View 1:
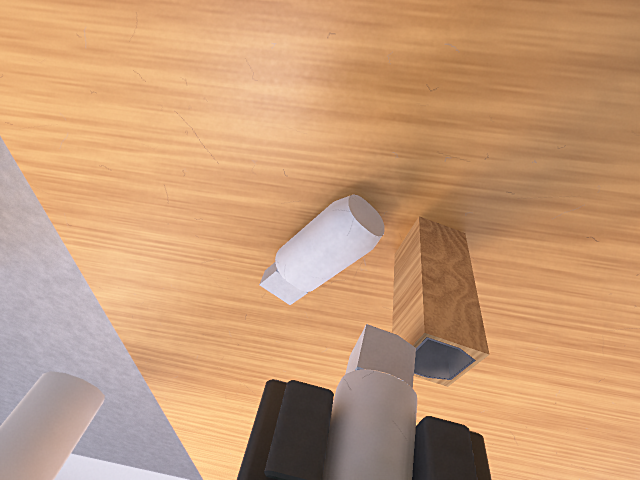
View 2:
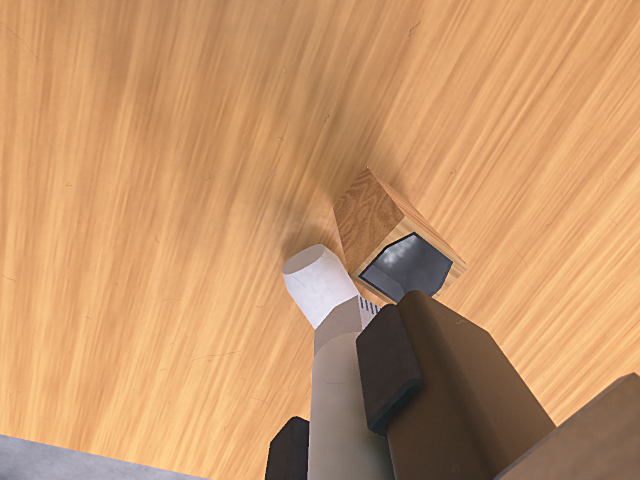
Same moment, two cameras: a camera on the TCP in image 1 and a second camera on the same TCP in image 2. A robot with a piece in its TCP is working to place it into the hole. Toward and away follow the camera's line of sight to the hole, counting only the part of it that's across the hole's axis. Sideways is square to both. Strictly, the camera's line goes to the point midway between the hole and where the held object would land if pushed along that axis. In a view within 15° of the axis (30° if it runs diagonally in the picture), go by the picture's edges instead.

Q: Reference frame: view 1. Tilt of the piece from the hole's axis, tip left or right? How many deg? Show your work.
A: Tip at (382, 349)
20 mm back along its center line: (368, 432)
If it were straight, that would be at (378, 435)
The difference has a component of 9.0 px left
At about 5.06 px/mm, that's 9.0 / 5.06 = 1.8 mm
Its tail end leans asin(1.8 / 20) = 5° that way, so its tip points right
So: 5 degrees right
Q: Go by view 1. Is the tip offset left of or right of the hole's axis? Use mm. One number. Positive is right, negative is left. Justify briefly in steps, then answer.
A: Tip at (382, 349), hole at (437, 362)
Gap along the axis ≈ 2.2 mm
Pushed straight in, it lands at (383, 341)
Its miss has a component of 53.8 px left
Scale that way ≈ 4.15 px/mm
Offset = 53.8 / 4.15 = 13.0 mm
So: -13.0
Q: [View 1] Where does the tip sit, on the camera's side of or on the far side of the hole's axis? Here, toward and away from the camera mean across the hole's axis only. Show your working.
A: View 1: tip at (382, 349), hole at (437, 362)
View 2: tip at (359, 324), hole at (409, 272)
Let g be the gap along the axis, d the offset away from view 1's camera, and s the offset to the right in view 1
s ≈ -13.0 mm
In view 1 it looks -2.8 mm out along the axis: 0.85 g + 0.52 d + 0.04 s = -2.8
In view 2 it looks -14.5 mm across the axis (right is positive): 0.74 d + 0.67 s = -14.5
Solving: g = 2.1 mm, d = -7.8 mm
So: camera's side
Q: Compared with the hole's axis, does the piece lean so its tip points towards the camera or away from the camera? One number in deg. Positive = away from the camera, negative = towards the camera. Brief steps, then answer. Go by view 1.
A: Tip at (382, 349)
20 mm back along its center line: (368, 432)
If it were straight, that would be at (378, 435)
The difference has a component of 1.6 px towards the camera
At about 2.12 px/mm, that's 1.6 / 2.12 = 0.8 mm
Its tail end leans asin(0.8 / 20) = 2° that way, so its tip points away from the camera
So: 2
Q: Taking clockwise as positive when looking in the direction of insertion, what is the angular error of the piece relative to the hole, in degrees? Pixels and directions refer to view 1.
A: -5°
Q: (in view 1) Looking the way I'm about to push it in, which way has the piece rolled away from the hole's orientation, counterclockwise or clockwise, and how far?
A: Counterclockwise, 5°.
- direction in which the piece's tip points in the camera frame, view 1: [0.26, -0.63, 0.73]
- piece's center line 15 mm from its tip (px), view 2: (366, 382)
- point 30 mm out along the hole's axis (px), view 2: (472, 383)
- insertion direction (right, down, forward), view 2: [-0.05, -0.43, 0.90]
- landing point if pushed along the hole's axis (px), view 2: (358, 318)
